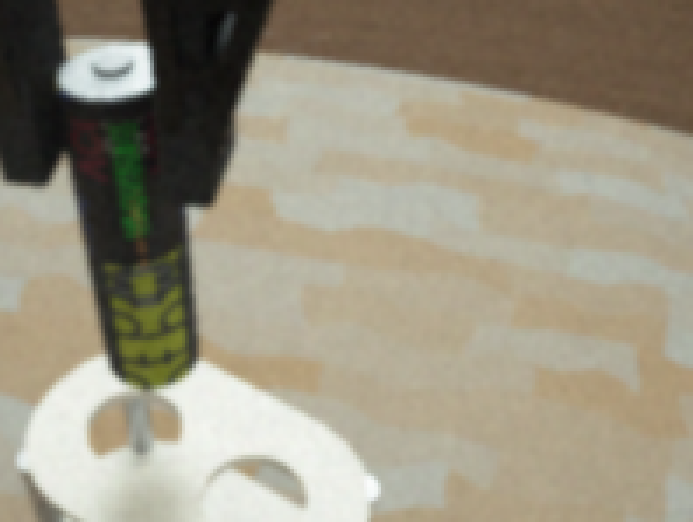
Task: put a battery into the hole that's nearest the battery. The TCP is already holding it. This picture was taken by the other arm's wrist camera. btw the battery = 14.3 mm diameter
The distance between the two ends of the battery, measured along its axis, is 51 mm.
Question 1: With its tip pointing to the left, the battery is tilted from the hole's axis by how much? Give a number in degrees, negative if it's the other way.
-1

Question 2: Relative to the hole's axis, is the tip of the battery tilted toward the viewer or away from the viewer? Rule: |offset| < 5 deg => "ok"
ok
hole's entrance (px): (134, 427)
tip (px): (153, 356)
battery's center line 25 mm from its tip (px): (135, 231)
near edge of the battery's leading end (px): (158, 391)
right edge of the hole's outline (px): (183, 420)
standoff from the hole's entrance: 17.4 mm
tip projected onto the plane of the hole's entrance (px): (161, 426)
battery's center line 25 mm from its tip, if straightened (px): (140, 232)
